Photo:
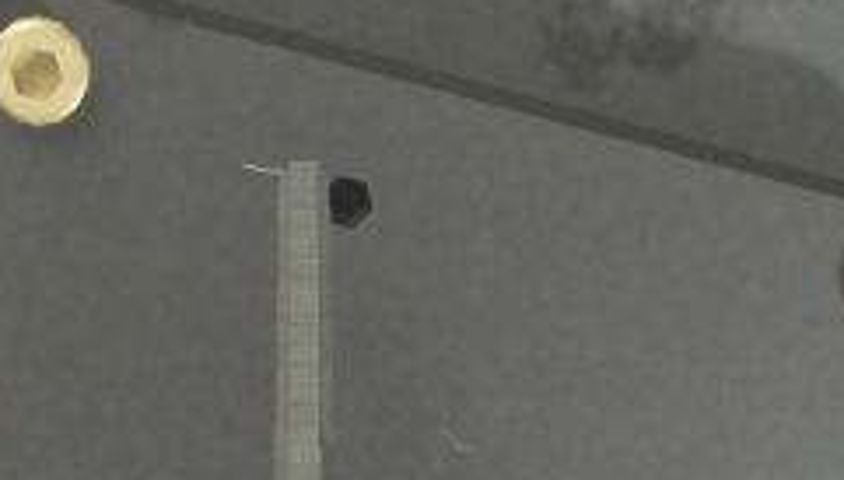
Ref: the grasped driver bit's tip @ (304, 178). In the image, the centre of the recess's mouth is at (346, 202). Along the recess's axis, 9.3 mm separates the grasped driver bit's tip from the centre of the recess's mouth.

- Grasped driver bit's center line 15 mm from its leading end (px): (304, 317)

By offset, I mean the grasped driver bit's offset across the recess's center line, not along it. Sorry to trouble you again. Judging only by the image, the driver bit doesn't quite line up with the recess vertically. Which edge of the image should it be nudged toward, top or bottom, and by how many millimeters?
Bottom, 3.6 mm

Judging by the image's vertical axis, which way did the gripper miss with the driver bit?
Up
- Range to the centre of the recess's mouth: 15.3 cm

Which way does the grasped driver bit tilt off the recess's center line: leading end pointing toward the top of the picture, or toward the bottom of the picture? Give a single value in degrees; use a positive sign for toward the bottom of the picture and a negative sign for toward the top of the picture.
-21

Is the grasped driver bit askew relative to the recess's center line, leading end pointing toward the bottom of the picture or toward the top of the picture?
Up

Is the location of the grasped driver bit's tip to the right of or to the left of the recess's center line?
Left

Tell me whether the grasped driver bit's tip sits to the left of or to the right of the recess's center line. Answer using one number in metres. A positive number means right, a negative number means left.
-0.0031
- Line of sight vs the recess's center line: 13 degrees
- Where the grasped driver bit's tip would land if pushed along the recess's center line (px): (303, 150)
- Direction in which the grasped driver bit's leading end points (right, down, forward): [0.01, -0.74, 0.68]
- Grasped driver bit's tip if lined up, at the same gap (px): (349, 233)
